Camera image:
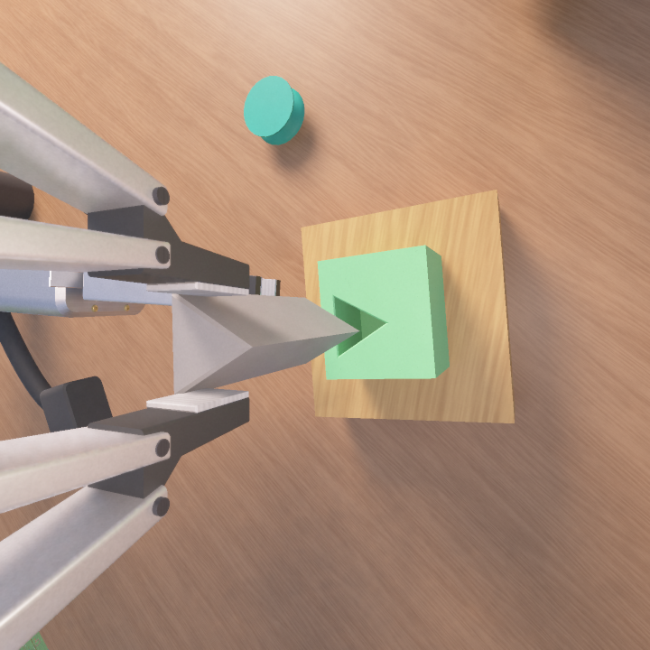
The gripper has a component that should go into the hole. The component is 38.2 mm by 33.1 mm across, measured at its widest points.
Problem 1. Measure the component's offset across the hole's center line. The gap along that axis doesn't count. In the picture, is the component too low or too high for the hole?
It's too low in the picture.
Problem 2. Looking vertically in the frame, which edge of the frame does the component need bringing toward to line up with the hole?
The top edge
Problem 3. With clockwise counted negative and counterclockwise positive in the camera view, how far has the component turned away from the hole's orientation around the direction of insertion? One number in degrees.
-4°
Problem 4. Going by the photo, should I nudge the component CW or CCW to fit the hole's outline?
Nudge it 4° CCW.
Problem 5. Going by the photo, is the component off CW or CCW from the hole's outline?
It's off 4° CW.
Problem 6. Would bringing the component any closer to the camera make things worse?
No
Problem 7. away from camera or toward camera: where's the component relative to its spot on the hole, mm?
away from camera, 3 mm
